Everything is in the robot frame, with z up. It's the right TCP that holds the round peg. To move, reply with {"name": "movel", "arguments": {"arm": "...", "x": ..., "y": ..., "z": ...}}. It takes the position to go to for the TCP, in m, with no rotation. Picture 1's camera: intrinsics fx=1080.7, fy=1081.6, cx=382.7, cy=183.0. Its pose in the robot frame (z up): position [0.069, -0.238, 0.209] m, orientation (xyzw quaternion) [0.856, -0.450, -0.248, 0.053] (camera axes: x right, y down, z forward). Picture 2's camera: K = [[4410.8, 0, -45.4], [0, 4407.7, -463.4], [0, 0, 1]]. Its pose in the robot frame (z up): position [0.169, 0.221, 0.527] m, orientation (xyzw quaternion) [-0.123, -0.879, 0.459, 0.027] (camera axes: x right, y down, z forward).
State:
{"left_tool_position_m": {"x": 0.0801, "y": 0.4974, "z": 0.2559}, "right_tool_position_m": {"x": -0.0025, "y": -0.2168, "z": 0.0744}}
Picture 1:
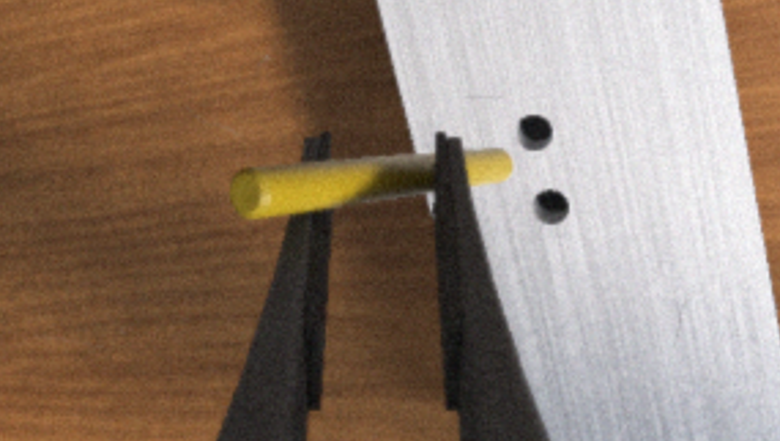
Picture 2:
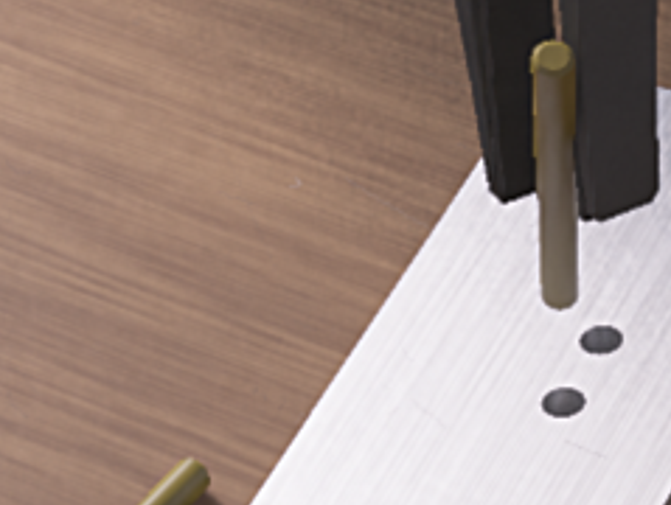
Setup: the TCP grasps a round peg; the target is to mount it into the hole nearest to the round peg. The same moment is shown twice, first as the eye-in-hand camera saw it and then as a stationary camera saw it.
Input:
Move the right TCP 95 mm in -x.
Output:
{"name": "movel", "arguments": {"arm": "right", "x": -0.0975, "y": -0.2168, "z": 0.0744}}
